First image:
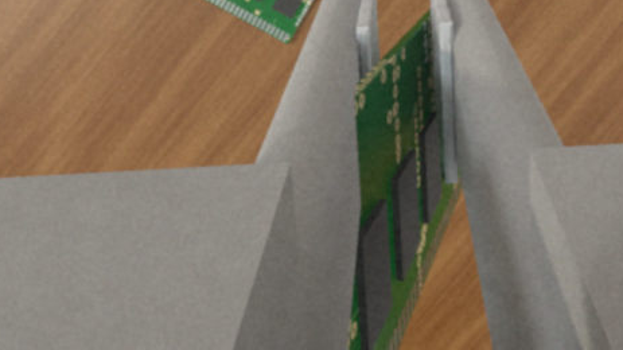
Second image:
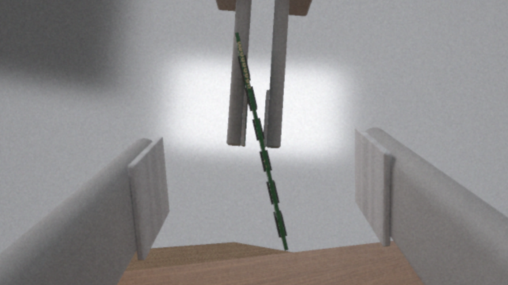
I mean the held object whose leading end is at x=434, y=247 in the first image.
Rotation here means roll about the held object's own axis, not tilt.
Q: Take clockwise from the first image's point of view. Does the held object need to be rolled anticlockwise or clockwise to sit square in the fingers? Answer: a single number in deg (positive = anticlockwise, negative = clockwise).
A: 16.5
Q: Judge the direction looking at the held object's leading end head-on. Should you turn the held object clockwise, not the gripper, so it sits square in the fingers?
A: yes
